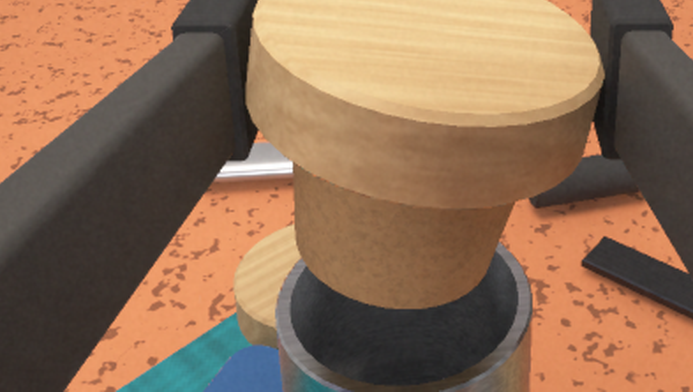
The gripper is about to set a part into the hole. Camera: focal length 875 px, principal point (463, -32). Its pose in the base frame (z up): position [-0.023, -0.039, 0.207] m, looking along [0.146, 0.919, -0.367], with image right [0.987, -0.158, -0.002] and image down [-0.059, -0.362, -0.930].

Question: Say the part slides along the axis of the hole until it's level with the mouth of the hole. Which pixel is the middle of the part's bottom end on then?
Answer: (396, 293)

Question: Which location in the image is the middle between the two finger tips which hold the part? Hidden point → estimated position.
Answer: (427, 39)

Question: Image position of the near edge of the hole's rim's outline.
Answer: (408, 385)

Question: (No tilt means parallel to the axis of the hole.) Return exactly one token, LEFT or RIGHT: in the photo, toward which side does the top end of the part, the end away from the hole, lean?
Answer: RIGHT

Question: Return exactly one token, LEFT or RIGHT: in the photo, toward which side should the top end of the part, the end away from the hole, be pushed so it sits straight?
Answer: LEFT

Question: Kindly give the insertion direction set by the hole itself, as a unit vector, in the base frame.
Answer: [0.00, 0.00, -1.00]

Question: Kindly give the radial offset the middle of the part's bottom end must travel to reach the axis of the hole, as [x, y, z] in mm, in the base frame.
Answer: [1.2, -0.3, 0.0]

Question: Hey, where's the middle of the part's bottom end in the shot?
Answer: (394, 237)

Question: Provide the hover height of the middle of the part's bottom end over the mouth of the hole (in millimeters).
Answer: 10 mm

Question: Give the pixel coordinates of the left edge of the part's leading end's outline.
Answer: (295, 228)

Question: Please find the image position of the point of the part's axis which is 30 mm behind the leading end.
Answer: (428, 53)

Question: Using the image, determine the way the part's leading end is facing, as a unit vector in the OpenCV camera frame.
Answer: [-0.18, 0.92, 0.35]

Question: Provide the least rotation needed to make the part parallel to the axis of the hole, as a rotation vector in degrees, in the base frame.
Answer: [-1, -10, 0]

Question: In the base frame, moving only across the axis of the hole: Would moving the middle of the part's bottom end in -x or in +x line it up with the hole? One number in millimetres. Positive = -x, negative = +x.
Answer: -1

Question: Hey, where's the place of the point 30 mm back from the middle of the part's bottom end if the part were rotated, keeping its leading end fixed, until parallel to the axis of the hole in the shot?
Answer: (387, 50)

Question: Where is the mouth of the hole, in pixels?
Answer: (405, 294)
